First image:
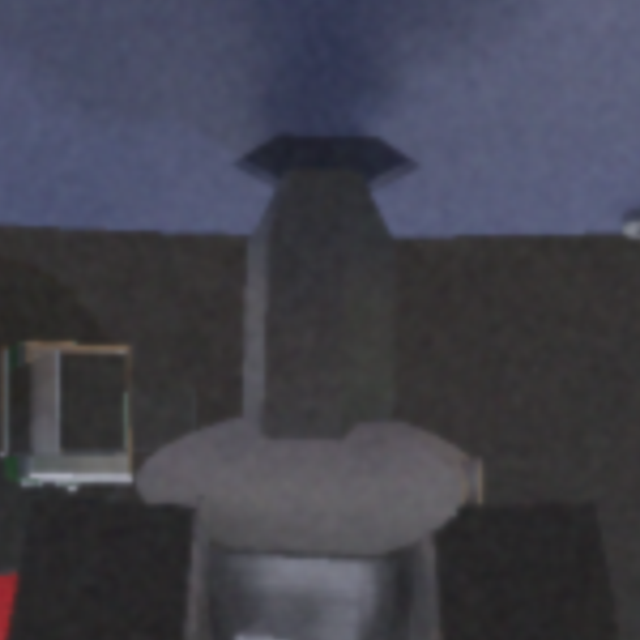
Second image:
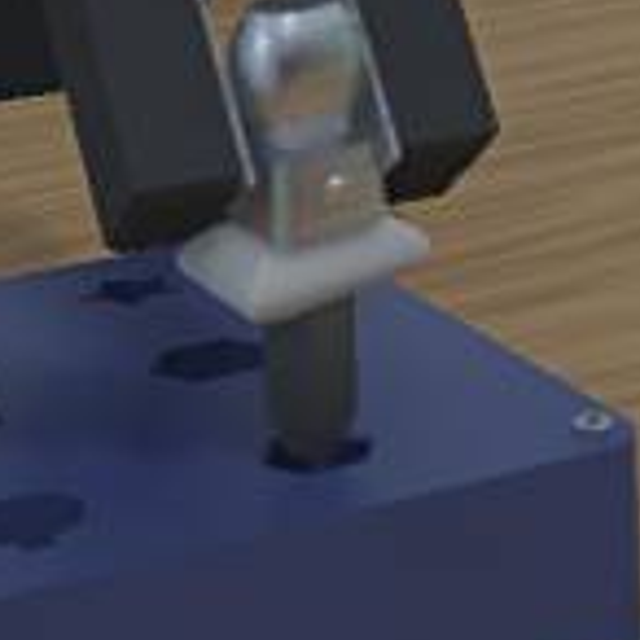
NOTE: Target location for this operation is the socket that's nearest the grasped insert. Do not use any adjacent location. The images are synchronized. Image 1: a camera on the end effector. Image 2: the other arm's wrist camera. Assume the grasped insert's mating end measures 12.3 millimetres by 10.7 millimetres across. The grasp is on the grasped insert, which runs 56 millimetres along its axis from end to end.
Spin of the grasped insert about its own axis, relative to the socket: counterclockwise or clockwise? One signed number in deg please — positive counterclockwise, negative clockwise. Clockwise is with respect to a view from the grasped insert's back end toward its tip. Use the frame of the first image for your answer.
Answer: 12
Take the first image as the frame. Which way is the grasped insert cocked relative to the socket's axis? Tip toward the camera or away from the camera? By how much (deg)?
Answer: toward, 11 deg
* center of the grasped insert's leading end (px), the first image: (321, 174)
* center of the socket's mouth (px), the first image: (326, 166)
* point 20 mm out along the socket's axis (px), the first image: (324, 402)
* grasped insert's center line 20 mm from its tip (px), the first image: (317, 414)
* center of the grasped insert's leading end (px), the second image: (312, 445)
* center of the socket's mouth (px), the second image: (316, 450)
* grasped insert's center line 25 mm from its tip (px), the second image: (304, 259)
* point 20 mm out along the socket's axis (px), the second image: (299, 292)
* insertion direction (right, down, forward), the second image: [0.09, 0.94, 0.32]
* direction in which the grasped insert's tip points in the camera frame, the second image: [0.02, 0.87, 0.48]
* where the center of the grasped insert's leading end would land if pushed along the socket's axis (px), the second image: (313, 450)
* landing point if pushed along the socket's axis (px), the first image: (322, 165)
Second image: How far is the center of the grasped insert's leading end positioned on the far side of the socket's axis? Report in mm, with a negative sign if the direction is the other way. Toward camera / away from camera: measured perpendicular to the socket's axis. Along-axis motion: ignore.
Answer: -0.1
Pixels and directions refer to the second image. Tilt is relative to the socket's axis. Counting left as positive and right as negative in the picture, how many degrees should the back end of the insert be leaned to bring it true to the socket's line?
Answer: 3°
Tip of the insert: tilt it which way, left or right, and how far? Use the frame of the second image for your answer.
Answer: 3° to the right
